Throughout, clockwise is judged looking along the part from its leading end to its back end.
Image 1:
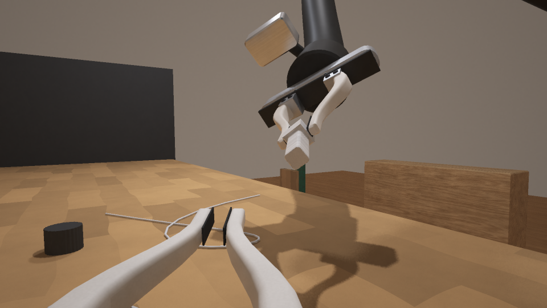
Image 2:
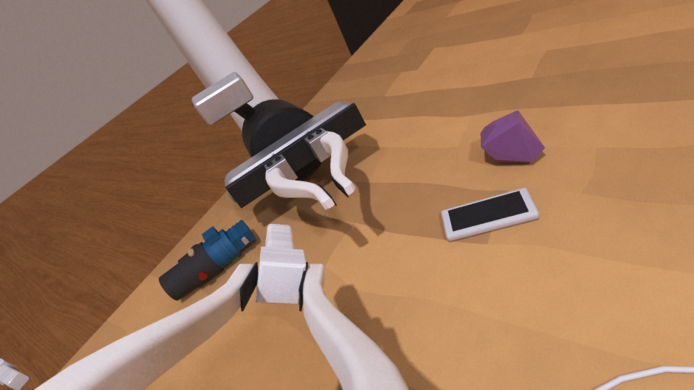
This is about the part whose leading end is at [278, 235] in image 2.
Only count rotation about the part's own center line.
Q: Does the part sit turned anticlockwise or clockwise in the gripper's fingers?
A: anticlockwise
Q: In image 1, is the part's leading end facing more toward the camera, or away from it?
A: toward
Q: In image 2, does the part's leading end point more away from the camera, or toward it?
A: away
